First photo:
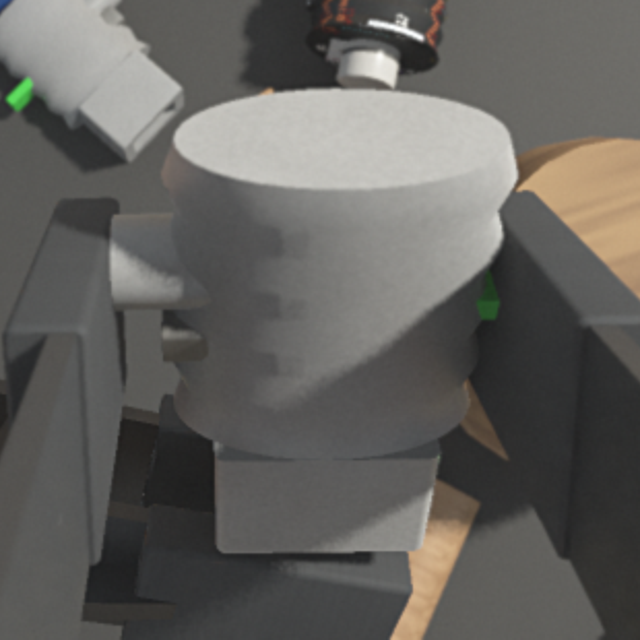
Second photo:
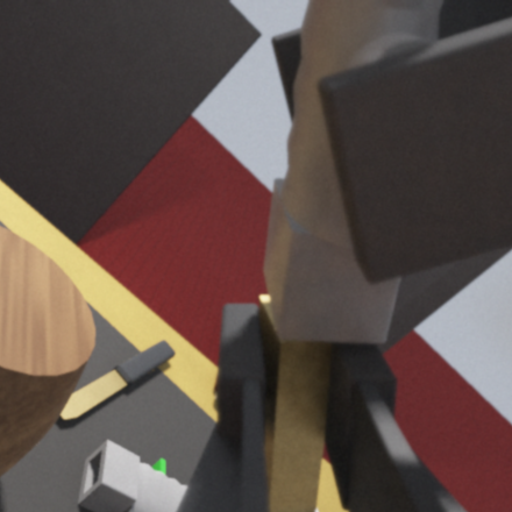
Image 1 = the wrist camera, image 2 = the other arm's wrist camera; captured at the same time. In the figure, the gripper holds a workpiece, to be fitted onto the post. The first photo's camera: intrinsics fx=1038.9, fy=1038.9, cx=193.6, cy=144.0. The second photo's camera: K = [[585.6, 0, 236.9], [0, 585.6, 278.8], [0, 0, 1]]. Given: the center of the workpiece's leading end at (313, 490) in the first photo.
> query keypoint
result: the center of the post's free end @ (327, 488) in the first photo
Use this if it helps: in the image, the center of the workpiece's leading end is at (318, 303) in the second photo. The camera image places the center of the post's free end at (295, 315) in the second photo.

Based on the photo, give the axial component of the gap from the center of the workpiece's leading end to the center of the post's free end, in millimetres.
4 mm
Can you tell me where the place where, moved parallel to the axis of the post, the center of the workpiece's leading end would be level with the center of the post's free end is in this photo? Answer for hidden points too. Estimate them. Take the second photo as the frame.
(316, 322)
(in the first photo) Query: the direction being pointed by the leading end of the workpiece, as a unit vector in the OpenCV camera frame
[0.02, 0.80, 0.60]
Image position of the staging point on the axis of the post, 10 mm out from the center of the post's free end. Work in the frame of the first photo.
(334, 441)
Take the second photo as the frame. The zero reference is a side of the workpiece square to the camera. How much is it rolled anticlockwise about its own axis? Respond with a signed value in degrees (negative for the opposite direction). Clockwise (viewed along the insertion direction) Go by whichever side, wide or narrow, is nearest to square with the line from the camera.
14.8
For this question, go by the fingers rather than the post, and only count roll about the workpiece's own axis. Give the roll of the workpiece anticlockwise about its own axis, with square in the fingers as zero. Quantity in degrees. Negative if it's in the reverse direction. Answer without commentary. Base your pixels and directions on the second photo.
0.0
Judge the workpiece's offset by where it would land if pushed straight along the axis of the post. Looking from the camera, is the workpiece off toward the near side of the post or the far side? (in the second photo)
Near side
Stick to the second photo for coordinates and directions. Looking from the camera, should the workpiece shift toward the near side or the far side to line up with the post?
Far side
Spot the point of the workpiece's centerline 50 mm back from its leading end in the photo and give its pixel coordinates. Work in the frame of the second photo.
(368, 11)
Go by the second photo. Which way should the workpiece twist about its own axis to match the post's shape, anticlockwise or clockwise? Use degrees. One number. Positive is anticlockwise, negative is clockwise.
6.7
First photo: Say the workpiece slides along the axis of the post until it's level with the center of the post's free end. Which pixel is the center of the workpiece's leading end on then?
(311, 510)
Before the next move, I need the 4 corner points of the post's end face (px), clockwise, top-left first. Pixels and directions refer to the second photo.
(259, 295), (307, 293), (336, 338), (281, 342)
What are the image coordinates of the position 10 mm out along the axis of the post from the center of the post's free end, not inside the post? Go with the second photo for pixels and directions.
(299, 269)
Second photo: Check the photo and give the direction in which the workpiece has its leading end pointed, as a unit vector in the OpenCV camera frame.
[-0.08, 0.89, 0.46]
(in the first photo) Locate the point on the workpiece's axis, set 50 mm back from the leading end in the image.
(335, 212)
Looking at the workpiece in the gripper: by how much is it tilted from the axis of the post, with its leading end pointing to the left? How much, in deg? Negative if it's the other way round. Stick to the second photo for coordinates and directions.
3.5
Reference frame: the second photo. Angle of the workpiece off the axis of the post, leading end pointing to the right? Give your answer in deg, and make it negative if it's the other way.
-3.5
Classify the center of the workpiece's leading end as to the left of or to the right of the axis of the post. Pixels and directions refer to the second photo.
Right
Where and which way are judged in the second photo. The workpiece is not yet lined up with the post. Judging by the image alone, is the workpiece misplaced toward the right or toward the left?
Toward the right
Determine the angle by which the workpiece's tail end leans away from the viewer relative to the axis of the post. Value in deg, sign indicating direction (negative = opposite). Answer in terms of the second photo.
-1.4
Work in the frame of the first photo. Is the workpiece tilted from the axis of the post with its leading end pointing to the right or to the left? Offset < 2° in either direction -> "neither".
neither
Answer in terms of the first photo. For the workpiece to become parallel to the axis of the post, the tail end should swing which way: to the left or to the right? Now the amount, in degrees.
Right, 1.4°
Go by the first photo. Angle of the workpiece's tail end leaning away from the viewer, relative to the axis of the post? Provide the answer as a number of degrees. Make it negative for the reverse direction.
-3.5
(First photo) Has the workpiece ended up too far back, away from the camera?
No
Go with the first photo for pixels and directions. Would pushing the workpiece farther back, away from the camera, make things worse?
No
